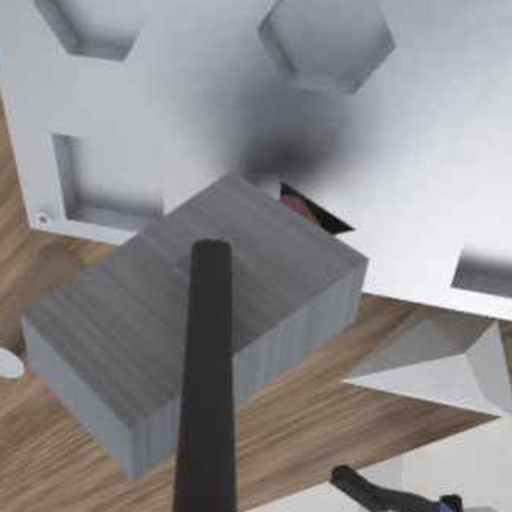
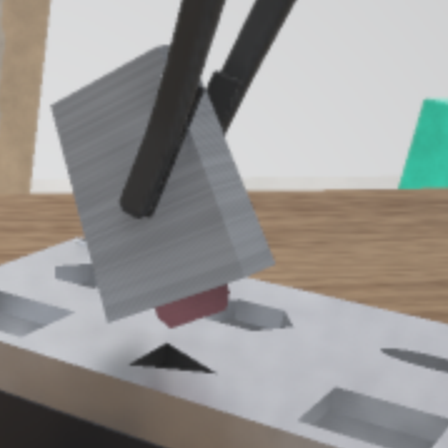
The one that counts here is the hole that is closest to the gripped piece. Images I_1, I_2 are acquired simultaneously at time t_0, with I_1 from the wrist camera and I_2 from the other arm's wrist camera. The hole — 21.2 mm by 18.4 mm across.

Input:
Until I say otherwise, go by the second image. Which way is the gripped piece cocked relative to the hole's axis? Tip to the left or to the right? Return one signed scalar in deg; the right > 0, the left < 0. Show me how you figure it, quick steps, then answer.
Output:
Tip at (196, 318)
50 mm back along its center line: (131, 119)
If it were straight, that would be at (241, 101)
The difference has a component of 107.1 px to the left
At about 4.54 px/mm, that's 107.1 / 4.54 = 23.6 mm
Its back end leans asin(23.6 / 50) = 28° that way, so its tip points to the right
Answer: 28
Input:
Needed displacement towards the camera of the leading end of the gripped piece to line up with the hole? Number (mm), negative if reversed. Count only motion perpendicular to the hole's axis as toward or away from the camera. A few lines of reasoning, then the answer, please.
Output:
The second image: tip at (196, 318), hole at (170, 360)
The first image: tip at (309, 230), hole at (304, 220)
Let g be the gap along the axis, d the offset away from the second image's camera, and s the offset to the right in the second image
s ≈ 4.2 mm
In the second image it looks 10.7 mm out along the axis: 0.93 g + 0.36 d = 10.7
In the first image it looks 1.7 mm out along the axis: 0.66 g - 0.67 d - 0.33 s = 1.7
Solving: g = 9.6 mm, d = 4.9 mm
Answer: 4.9
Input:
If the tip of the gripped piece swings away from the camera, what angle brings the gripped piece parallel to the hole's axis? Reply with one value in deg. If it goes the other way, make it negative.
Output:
15
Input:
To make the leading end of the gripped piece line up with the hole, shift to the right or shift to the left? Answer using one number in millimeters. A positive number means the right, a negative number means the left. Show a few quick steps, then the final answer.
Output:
Tip at (196, 318), hole at (170, 360)
Gap along the axis ≈ 9.6 mm
Pushed straight in, it lands at (189, 355)
Its miss has a component of 17.8 px to the right
Scale that way ≈ 4.23 px/mm
Offset = 17.8 / 4.23 = 4.2 mm
Answer: -4.2
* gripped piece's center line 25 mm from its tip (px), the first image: (227, 287)
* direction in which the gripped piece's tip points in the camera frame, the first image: [0.72, -0.39, 0.58]
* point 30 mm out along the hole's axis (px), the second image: (193, 238)
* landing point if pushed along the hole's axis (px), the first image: (315, 202)
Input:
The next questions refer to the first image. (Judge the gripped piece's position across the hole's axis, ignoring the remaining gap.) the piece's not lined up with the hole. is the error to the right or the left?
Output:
to the right
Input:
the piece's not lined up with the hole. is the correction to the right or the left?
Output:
to the left
